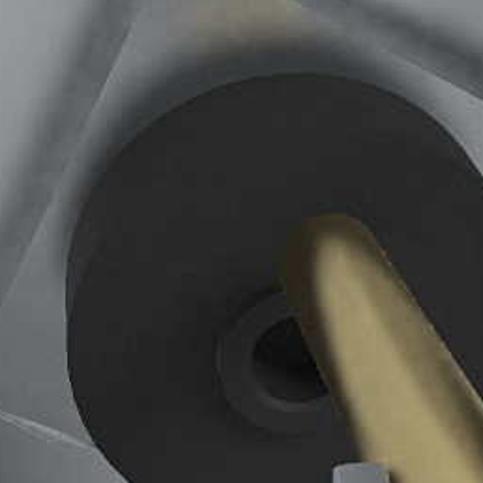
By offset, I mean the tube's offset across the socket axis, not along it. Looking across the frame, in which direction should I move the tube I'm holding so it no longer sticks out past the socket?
To the left.
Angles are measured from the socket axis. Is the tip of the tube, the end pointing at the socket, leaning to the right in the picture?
No
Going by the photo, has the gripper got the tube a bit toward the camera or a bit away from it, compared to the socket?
A bit toward the camera, 21.4 mm.
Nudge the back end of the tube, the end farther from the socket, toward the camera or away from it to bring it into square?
Away from it
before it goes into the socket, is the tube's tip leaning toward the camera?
no
